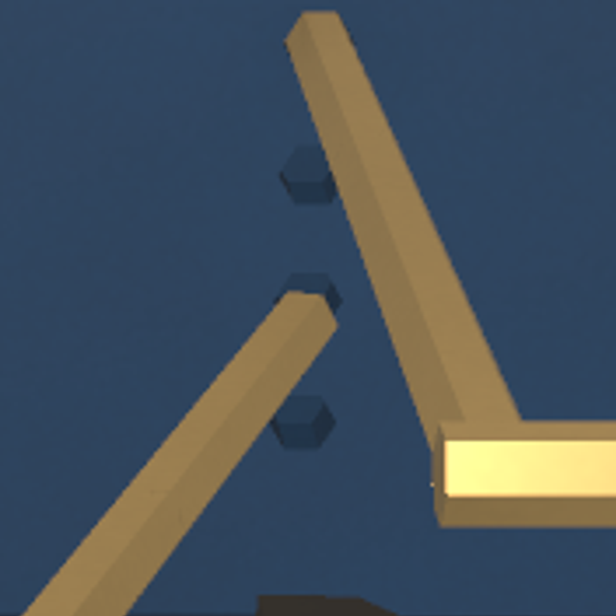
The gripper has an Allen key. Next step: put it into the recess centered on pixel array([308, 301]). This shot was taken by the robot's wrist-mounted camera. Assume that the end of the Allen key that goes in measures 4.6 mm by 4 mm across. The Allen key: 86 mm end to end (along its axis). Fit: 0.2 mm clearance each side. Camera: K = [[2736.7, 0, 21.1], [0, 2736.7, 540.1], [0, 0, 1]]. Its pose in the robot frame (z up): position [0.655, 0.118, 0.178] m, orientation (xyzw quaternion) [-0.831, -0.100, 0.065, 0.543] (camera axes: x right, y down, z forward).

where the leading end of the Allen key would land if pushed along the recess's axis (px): (283, 242)
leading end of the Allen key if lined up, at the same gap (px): (331, 383)
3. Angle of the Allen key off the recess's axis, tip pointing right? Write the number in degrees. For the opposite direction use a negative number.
18.1
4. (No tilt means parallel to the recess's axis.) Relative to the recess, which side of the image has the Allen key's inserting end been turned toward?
Right
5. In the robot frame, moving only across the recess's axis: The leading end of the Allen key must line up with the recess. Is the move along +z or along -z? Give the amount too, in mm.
-z, 4.4 mm
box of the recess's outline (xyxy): [275, 272, 340, 329]
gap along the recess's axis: 17.0 mm
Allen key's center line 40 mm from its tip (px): (124, 552)
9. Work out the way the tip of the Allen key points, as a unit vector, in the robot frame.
[0.10, 1.00, 0.00]
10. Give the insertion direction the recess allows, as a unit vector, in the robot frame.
[-0.23, 0.97, 0.00]
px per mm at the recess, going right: 13.9
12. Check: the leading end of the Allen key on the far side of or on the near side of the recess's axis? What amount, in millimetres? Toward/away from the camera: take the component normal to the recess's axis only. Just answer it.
near side, 4.8 mm
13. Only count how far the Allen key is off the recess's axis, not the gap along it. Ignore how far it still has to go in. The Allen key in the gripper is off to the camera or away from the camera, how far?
To the camera, 4.8 mm.
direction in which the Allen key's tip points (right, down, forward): [0.33, -0.38, 0.86]
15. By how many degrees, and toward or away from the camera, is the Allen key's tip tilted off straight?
5.9 degrees, away from the camera.
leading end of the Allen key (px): (304, 320)
